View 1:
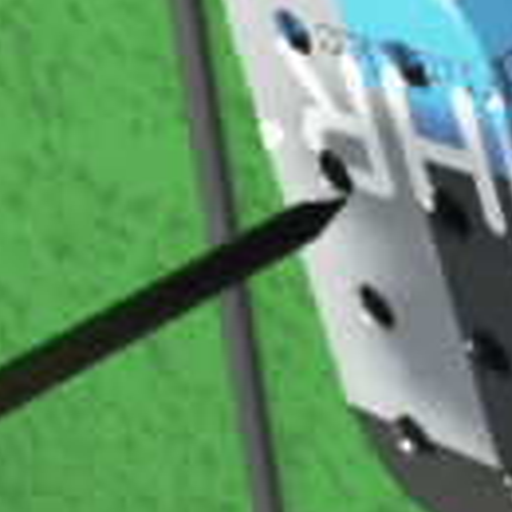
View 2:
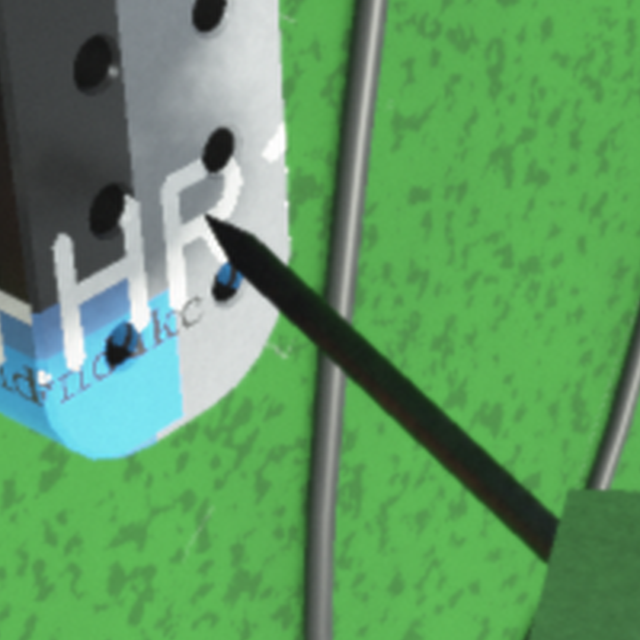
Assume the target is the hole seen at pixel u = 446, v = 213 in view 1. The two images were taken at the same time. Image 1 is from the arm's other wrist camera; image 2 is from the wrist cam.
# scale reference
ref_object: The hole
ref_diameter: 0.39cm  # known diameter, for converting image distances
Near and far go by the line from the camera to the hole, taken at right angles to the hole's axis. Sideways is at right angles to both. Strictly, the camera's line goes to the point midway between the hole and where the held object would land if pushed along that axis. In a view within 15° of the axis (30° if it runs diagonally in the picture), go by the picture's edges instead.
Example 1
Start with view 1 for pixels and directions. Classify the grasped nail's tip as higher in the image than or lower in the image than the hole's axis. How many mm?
5.0 mm higher

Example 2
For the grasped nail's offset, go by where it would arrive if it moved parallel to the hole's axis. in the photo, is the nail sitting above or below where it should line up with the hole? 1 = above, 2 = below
1

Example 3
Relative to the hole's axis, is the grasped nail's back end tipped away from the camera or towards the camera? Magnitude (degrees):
16° towards

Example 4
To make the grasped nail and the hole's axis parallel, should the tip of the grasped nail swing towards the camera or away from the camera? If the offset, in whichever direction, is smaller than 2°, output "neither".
Towards

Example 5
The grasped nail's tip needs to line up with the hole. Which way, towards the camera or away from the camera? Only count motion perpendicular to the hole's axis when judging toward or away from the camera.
Towards

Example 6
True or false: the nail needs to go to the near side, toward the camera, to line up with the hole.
True

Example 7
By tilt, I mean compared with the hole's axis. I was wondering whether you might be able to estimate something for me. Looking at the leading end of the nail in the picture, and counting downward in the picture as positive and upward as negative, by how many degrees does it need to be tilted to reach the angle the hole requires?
-4°

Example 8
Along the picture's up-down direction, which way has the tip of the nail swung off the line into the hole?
Downward
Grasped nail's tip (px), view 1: [344, 199]
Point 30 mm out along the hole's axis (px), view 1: [134, 435]
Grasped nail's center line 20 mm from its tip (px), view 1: [164, 300]
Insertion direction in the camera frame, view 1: [0.79, -0.45, 0.40]
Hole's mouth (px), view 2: [111, 211]
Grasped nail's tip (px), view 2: [206, 215]
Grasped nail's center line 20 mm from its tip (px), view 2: [367, 367]
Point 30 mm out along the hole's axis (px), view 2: [419, 348]
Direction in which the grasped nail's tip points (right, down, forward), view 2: [-0.68, -0.62, 0.39]
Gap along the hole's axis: 3.8 mm
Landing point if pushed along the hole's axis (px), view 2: [170, 199]
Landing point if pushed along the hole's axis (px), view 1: [382, 174]
